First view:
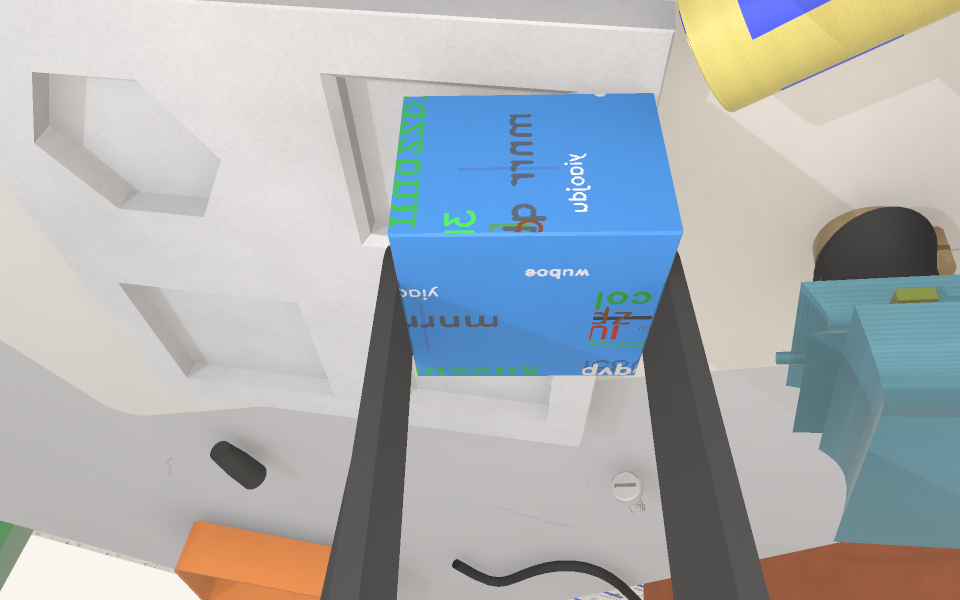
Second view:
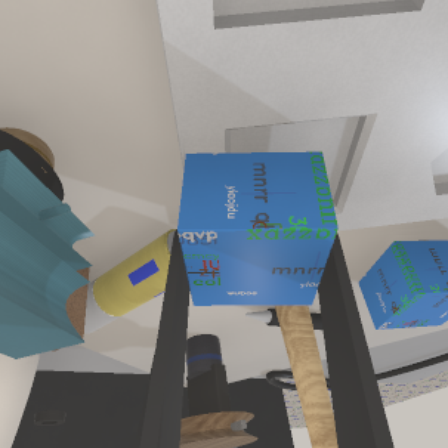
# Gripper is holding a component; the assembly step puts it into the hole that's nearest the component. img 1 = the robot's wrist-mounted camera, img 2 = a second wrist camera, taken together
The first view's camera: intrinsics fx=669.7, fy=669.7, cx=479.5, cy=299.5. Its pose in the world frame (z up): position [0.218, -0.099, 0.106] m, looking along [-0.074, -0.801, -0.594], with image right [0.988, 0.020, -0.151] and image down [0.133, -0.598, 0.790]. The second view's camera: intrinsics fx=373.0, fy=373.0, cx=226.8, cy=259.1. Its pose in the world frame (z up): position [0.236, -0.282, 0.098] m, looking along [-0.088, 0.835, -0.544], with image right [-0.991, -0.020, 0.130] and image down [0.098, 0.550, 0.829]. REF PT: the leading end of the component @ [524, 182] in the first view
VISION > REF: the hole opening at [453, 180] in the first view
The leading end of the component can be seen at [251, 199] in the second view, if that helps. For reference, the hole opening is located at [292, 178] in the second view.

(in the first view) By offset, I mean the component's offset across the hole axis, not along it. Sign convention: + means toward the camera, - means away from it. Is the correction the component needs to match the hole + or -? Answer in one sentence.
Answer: The correction is -.
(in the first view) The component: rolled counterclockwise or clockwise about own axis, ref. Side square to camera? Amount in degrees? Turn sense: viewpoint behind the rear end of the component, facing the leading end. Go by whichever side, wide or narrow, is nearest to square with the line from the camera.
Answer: clockwise, 3.3°
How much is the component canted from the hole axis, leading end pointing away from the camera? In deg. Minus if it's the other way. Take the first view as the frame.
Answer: -0.7
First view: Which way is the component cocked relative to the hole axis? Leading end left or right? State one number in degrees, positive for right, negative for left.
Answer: -8.3
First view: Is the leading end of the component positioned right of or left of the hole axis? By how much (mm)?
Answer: right, 13.5 mm
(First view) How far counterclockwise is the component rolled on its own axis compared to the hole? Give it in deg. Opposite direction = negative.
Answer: 0.0
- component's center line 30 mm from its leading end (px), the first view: [529, 315]
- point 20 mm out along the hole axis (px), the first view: [434, 256]
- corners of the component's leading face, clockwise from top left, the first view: [403, 95], [653, 91], [617, 250], [426, 252]
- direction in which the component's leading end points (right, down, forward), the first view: [0.01, -0.82, 0.57]
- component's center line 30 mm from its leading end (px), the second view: [254, 273]
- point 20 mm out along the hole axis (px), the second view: [306, 223]
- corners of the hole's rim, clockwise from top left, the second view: [231, 134], [369, 119], [337, 210], [232, 223]
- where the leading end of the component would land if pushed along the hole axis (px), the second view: [250, 192]
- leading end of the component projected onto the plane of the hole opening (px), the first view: [526, 169]
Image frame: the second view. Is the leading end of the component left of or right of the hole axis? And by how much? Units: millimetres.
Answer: left, 15.1 mm
